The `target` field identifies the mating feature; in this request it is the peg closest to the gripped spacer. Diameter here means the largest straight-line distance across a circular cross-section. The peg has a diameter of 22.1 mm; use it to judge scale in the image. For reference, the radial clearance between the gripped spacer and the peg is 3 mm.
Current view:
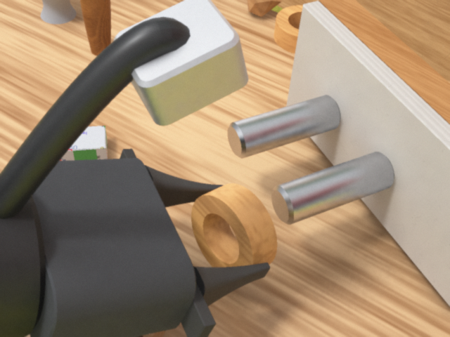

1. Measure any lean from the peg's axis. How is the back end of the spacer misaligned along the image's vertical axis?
Tilted down

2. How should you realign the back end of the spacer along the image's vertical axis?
Tilt it up
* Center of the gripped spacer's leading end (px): (245, 225)
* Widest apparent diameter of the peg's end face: 34 px
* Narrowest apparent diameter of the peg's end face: 14 px

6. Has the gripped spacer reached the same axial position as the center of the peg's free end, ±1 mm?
No
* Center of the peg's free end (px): (279, 206)
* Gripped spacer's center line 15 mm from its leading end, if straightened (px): (219, 234)
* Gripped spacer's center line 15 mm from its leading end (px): (223, 237)
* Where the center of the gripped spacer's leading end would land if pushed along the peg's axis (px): (278, 213)

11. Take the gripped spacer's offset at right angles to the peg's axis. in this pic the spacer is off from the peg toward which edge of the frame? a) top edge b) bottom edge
b

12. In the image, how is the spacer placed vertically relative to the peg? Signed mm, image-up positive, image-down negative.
-3.4 mm
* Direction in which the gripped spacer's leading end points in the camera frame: [0.75, -0.34, 0.57]
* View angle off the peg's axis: 67°

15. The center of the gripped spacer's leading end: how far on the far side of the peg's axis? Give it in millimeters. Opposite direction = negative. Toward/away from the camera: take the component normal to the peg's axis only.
5.5

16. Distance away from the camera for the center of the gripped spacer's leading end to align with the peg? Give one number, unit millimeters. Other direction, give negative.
-5.5

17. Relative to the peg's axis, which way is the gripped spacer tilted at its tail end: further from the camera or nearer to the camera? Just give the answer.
Nearer

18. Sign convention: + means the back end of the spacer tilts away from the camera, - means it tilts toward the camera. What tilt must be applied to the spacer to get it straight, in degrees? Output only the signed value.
+15
